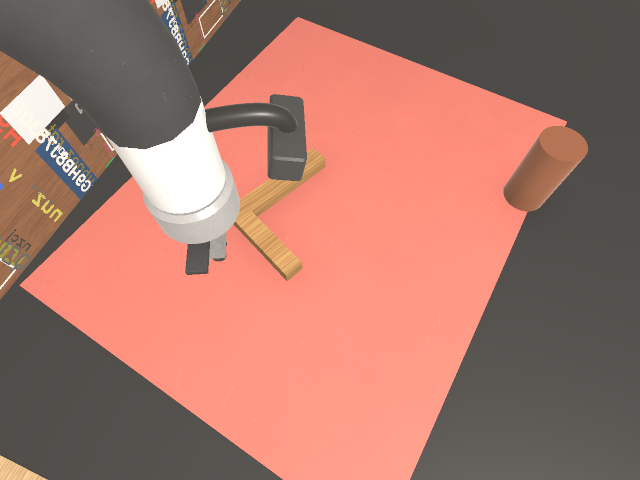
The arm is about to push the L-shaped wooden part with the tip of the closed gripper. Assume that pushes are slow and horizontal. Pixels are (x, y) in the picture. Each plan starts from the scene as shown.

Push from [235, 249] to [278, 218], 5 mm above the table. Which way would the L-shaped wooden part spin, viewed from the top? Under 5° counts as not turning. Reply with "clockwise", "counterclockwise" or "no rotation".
counterclockwise

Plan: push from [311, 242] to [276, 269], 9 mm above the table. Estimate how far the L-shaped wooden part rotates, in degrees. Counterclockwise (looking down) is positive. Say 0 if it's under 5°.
-20

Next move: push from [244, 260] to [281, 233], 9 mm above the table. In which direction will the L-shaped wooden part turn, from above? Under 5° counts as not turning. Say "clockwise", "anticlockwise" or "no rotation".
anticlockwise

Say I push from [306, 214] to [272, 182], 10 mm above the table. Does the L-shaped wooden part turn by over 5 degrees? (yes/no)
yes

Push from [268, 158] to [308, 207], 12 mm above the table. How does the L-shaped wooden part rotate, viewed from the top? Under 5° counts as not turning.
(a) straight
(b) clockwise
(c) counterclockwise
b

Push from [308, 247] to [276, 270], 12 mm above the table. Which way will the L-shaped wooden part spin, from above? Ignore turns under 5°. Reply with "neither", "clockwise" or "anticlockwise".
clockwise

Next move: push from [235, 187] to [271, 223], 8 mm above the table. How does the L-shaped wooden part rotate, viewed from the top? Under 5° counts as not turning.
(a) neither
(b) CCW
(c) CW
b

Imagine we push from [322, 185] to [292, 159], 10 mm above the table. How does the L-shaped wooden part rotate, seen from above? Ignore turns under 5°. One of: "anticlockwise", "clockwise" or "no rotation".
anticlockwise

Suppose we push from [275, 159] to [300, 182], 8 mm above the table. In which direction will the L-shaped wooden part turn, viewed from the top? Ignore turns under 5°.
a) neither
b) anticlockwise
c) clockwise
c
